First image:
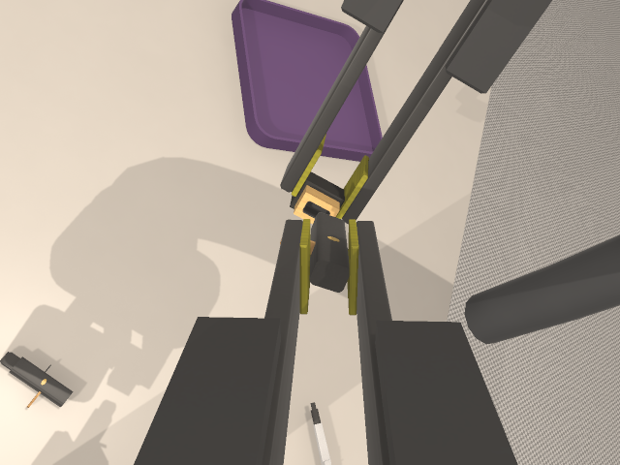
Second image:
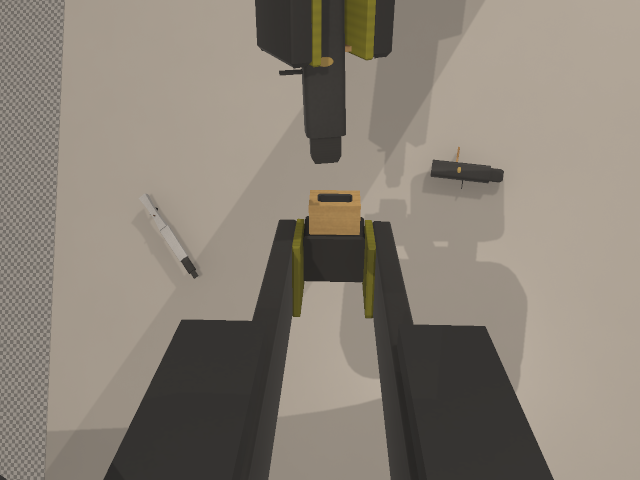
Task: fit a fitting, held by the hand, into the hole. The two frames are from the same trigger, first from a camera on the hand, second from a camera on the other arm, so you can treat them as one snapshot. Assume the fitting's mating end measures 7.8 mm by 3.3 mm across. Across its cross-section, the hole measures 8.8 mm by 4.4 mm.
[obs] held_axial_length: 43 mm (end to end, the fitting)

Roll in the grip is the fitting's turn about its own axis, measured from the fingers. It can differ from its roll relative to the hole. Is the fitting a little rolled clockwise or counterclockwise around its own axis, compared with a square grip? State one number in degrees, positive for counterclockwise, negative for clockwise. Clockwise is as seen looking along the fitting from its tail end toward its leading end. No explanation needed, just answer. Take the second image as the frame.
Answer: -20
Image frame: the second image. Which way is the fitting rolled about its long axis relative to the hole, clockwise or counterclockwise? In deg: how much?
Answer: Counterclockwise, 9°
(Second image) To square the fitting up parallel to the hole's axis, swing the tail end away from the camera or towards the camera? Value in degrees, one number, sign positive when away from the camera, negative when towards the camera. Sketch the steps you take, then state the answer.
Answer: Leading end at x=325, y=161
30 mm back along its center line: x=322, y=41
If it were straight, that would be at x=327, y=42
The difference has a component of 0.5 px away from the camera
At about 0.97 px/mm, that's 0.5 / 0.97 = 0.5 mm
Its tail end leans asin(0.5 / 30) = 1° that way, so its leading end points towards the camera
Answer: -1
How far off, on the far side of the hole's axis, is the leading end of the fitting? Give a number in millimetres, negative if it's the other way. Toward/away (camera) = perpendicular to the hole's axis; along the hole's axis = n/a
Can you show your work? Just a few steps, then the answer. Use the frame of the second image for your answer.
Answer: The second image: leading end at x=325, y=161, hole at x=334, y=197
The first image: leading end at x=327, y=218, hole at x=316, y=212
Let g be the gap along the axis, d the offset away from the second image's camera, and s the offset to the right in the second image
s ≈ -2.5 mm
In the second image it looks 9.3 mm out along the axis: 0.89 g + 0.45 d = 9.3
In the first image it looks 1.7 mm out along the axis: 0.33 g + 0.86 d - 0.39 s = 1.7
Solving: g = 12.4 mm, d = -3.9 mm
Answer: -3.9
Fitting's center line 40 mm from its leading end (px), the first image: x=329, y=271
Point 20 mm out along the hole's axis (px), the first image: x=314, y=232
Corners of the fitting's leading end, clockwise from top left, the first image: x=320, y=212, x=336, y=217, x=334, y=223, x=317, y=218
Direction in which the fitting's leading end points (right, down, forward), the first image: [0.01, -0.39, 0.92]
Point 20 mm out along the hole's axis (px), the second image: x=336, y=128
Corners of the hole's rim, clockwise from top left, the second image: x=319, y=193, x=350, y=194, x=351, y=201, x=318, y=201
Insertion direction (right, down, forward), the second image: [0.00, 0.86, 0.51]
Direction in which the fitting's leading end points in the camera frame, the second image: [0.03, 0.87, 0.49]
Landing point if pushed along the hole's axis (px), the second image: x=325, y=204
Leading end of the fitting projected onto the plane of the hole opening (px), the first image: x=327, y=206
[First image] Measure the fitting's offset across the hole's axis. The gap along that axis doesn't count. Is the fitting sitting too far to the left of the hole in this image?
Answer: No
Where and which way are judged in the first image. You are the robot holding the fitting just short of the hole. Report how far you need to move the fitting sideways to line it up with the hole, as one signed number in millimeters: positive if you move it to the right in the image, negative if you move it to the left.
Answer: -3.9 mm
